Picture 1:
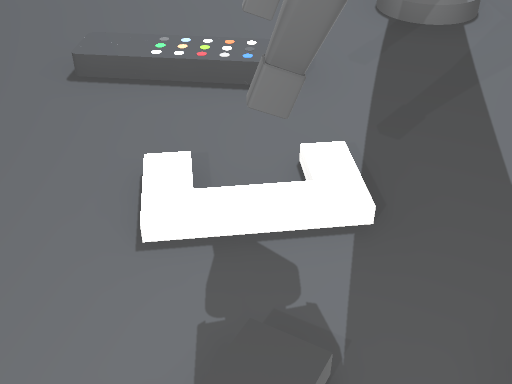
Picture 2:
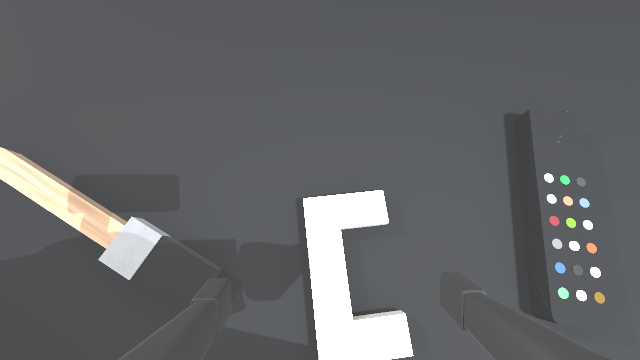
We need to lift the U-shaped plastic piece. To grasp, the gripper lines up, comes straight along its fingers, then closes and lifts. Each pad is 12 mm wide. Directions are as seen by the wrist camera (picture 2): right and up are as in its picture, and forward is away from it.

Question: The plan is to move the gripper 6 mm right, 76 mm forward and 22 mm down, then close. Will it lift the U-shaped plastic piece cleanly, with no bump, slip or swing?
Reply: Yes

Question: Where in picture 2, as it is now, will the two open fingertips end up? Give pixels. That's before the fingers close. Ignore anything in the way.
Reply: (276, 279) and (398, 276)

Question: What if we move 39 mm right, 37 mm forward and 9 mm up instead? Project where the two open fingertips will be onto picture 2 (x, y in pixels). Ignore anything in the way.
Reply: (325, 248) and (478, 244)

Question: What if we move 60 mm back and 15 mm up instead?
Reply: (117, 356) and (585, 339)

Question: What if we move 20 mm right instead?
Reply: (281, 295) and (488, 289)

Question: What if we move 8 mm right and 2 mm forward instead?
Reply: (252, 293) and (455, 287)
